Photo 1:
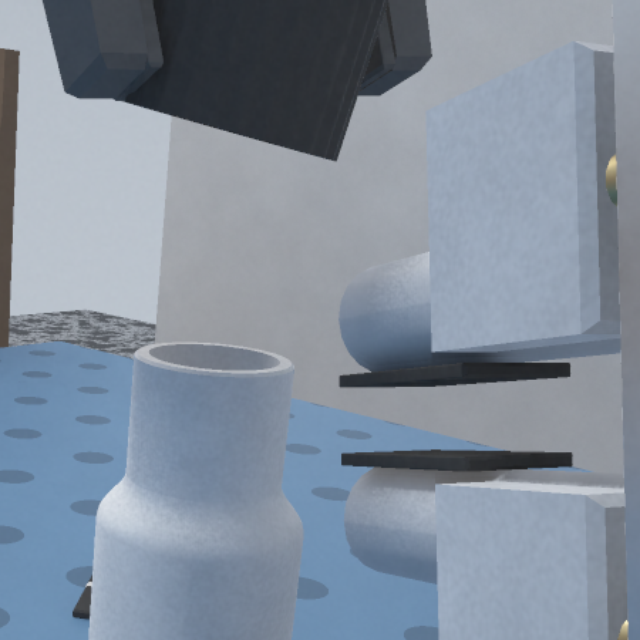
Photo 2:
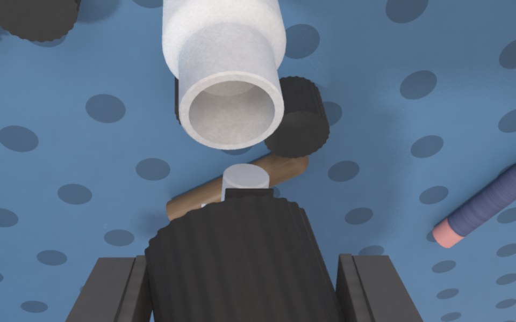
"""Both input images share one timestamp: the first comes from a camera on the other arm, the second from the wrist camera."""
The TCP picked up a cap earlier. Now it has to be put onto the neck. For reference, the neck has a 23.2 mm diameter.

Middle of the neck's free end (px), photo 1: (214, 356)
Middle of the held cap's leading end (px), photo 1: (225, 130)
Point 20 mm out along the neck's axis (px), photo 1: (226, 216)
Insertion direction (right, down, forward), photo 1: [-0.06, 0.96, 0.26]
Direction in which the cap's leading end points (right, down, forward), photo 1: [-0.26, 0.92, 0.28]
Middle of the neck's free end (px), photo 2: (232, 114)
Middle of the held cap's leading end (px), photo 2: (228, 241)
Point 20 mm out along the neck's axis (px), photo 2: (239, 184)
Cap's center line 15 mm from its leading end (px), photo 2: (248, 320)
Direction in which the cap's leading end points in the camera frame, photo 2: [-0.26, -0.80, 0.55]
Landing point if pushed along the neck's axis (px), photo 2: (218, 124)
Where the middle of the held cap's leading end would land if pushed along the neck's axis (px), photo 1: (205, 361)

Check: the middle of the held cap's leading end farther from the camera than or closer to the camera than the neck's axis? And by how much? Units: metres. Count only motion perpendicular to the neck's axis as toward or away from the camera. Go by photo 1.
Closer, 0.0038 m

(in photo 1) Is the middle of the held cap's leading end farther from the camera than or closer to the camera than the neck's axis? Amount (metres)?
Closer, 0.0038 m

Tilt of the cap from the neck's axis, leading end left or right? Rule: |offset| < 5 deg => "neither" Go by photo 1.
Left

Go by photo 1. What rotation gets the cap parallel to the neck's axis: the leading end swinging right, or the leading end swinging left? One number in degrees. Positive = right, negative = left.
+12

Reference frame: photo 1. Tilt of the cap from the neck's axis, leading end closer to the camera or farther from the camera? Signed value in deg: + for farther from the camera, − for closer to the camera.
+1

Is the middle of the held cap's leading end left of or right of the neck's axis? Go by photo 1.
Left

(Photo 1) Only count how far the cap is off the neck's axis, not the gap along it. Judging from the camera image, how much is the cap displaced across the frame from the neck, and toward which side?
1.2 mm toward the left

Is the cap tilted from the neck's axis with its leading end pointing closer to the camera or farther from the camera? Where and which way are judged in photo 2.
Closer
